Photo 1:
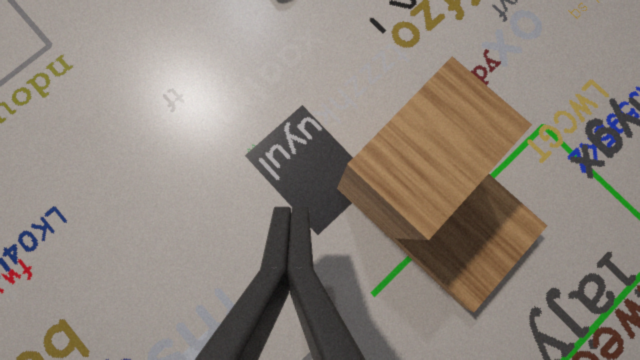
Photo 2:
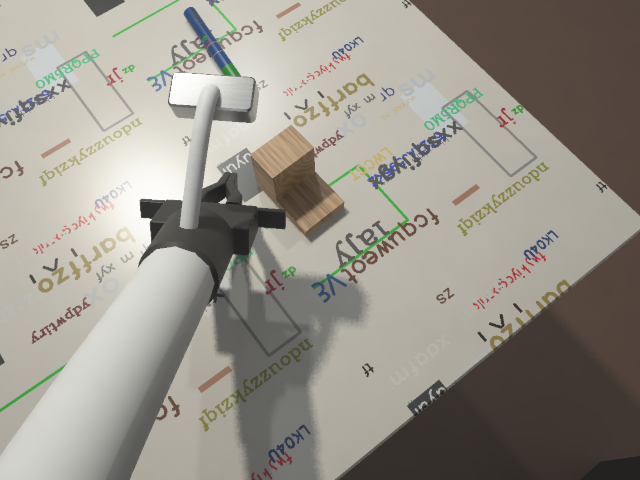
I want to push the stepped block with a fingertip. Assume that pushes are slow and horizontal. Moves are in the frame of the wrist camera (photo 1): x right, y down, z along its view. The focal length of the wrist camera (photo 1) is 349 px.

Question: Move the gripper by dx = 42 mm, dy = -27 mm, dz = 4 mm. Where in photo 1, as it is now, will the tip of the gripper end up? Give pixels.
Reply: [397, 154]

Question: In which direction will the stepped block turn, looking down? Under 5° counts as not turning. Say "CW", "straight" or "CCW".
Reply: CW
